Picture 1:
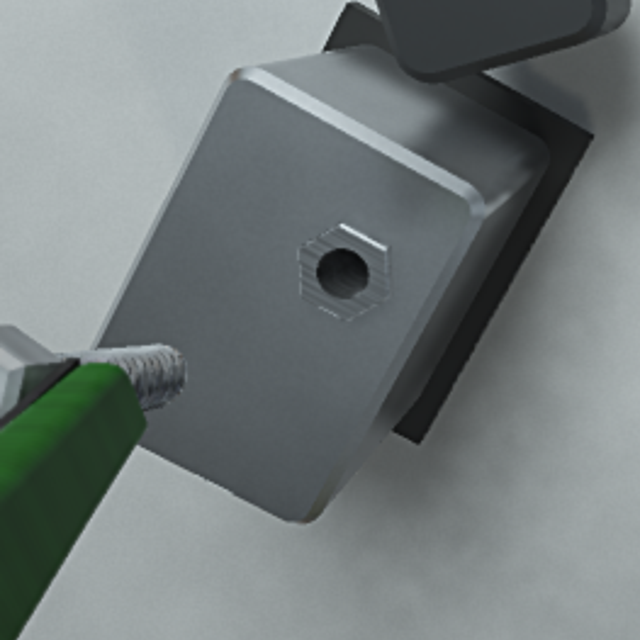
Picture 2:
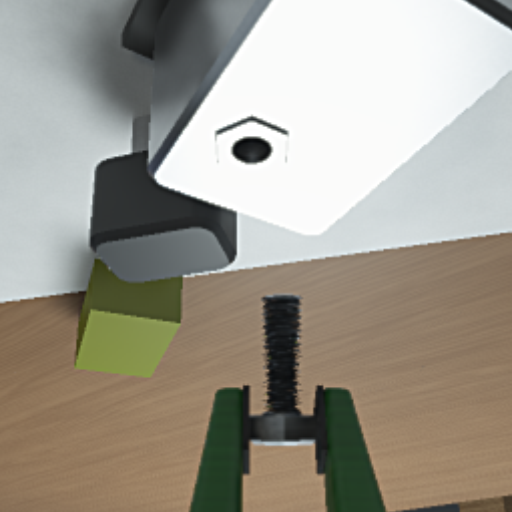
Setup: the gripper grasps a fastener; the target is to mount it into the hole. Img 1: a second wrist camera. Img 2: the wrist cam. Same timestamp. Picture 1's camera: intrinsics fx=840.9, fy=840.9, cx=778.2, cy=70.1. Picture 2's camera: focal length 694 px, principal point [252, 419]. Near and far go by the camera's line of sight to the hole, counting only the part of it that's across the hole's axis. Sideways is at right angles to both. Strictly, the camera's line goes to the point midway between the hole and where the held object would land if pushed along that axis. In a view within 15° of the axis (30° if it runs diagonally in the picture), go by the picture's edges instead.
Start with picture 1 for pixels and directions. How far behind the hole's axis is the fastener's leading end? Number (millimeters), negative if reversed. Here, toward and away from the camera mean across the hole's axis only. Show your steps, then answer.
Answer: Picture 1: leading end at [158, 376], hole at [342, 273]
Picture 2: leading end at [281, 296], hole at [251, 150]
Let g be the gap along the axis, d the offset away from picture 1's camera, and s the offset downward in picture 1
s ≈ -2.7 mm
In picture 1 it looks 23.3 mm out along the axis: 0.55 g + 0.83 d + 0.01 s = 23.3
In picture 2 it looks 26.2 mm out along the axis: 0.77 g - 0.36 d - 0.53 s = 26.2
Solving: g = 34.6 mm, d = 5.2 mm
=> +5.2
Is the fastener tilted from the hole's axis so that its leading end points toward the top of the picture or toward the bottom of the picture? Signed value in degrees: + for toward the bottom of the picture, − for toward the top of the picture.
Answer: +18
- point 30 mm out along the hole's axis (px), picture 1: [226, 355]
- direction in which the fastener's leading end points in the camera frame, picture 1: [0.01, 0.25, 0.97]
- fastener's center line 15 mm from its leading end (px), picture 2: [282, 374]
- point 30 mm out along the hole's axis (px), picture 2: [252, 276]
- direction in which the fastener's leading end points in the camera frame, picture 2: [-0.01, -1.00, -0.05]
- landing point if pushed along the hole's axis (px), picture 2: [279, 148]
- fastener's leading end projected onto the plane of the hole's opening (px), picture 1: [309, 277]
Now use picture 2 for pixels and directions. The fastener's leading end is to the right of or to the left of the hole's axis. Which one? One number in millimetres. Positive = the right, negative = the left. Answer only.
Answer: +5.7
